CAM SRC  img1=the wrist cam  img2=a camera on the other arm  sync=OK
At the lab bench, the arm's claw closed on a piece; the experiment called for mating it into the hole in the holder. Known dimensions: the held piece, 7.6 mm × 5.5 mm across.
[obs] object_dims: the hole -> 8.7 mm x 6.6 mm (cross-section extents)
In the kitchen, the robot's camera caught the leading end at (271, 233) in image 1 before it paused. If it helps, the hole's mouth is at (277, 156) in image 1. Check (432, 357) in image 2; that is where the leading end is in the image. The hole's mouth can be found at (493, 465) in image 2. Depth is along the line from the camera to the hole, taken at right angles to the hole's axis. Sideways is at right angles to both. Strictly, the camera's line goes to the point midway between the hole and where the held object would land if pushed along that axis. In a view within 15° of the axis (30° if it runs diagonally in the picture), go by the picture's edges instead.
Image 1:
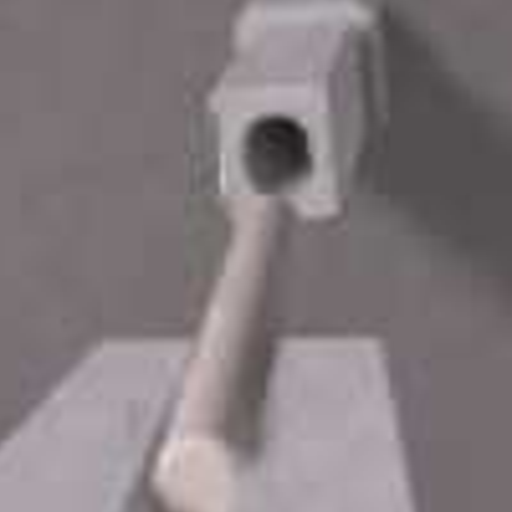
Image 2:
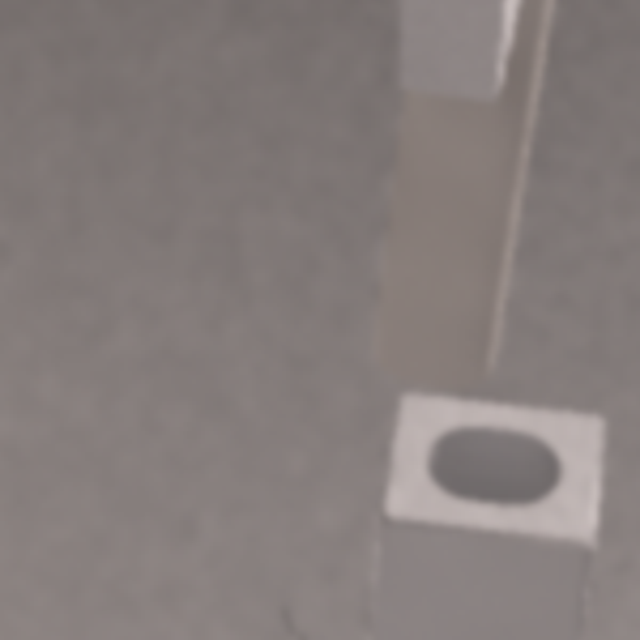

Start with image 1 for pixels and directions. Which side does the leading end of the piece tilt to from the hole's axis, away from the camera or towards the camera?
Away
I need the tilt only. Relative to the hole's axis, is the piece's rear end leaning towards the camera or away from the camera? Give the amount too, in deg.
4 deg towards
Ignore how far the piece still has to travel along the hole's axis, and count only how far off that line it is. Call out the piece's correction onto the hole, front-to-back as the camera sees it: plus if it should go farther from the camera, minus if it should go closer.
-3.9 mm
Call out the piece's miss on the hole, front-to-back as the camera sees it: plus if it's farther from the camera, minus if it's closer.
+3.9 mm
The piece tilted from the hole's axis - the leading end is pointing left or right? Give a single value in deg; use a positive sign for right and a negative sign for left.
-2
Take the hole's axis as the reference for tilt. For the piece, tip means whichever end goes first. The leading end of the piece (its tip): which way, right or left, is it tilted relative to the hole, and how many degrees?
Left, 2°
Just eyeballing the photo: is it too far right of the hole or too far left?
It's too far right.
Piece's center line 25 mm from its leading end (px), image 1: (245, 330)
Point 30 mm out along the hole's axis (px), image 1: (229, 272)
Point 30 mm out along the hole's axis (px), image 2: (528, 112)
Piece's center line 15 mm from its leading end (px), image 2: (457, 190)
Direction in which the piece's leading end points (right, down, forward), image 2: [-0.08, 0.75, 0.66]
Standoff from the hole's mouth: 9.2 mm
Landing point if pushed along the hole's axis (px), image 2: (424, 459)
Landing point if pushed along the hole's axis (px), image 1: (284, 200)
